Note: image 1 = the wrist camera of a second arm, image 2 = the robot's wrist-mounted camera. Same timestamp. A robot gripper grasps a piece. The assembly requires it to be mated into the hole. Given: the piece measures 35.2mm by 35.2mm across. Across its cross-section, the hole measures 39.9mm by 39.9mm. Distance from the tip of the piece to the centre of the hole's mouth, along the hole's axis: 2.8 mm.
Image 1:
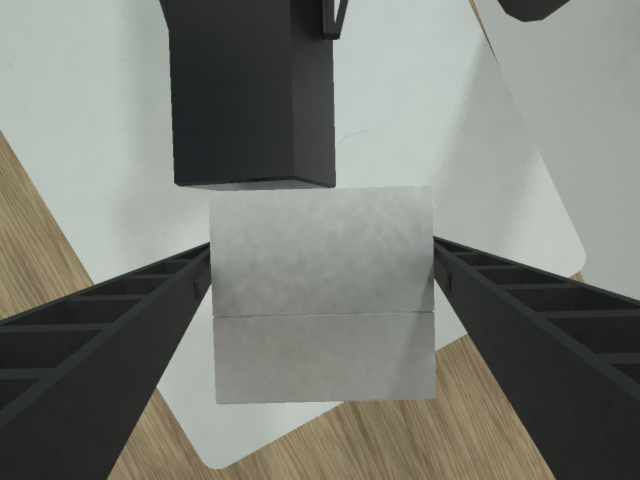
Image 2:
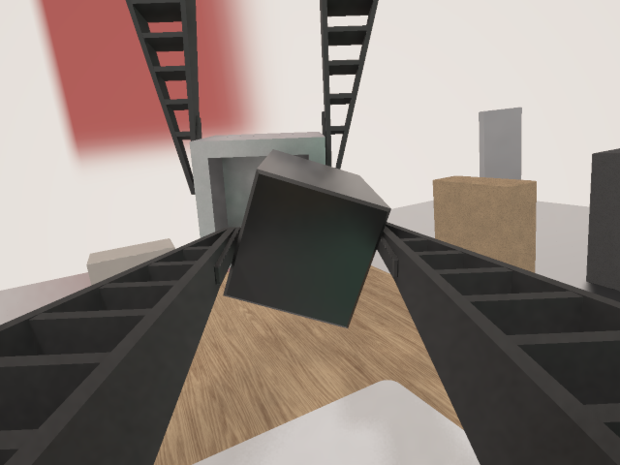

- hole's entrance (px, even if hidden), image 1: (320, 195)
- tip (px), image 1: (262, 187)
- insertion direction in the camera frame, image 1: [0.03, 1.00, 0.04]
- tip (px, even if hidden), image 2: (303, 204)
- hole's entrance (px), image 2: (261, 205)
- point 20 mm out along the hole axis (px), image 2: (256, 217)
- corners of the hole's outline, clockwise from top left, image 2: (207, 158), (308, 154), (312, 250), (217, 253)
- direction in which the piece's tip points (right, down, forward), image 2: [-0.02, -0.27, 0.96]
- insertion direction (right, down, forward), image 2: [-0.02, -0.27, 0.96]
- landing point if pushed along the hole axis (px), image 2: (303, 202)
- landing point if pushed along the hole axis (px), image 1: (262, 197)
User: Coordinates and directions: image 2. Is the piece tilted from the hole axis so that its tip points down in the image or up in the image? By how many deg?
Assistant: 0°
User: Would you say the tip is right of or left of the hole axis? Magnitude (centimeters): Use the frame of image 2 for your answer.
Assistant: right, 1.71 cm
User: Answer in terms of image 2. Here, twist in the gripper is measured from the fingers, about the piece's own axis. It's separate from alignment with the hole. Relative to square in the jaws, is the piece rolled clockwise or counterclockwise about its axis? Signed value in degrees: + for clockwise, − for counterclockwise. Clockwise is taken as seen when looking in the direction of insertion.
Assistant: 19
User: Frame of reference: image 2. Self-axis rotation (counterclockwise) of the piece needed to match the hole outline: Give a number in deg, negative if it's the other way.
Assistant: 19
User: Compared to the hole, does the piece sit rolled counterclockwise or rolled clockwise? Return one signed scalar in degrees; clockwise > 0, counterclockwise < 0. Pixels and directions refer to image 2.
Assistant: 19
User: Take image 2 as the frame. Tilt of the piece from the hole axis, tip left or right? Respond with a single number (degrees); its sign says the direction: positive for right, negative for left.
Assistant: 0
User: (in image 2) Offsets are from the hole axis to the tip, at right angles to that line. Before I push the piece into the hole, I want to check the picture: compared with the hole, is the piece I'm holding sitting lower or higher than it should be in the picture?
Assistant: higher
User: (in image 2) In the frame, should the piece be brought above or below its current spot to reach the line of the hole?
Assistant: Below
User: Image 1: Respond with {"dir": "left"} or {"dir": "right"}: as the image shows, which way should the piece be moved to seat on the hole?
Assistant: {"dir": "right"}
